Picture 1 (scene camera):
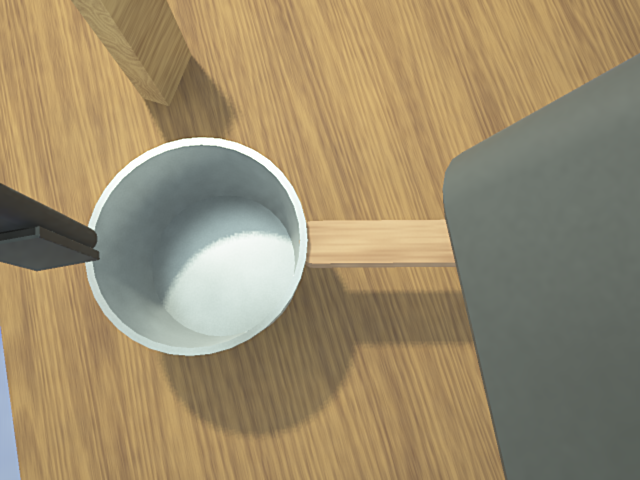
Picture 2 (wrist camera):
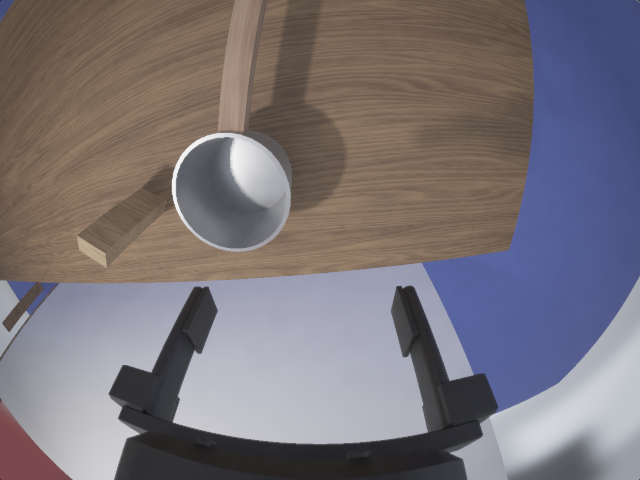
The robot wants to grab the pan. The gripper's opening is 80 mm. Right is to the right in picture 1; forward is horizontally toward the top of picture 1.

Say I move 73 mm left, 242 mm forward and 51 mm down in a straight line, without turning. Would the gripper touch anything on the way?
No.
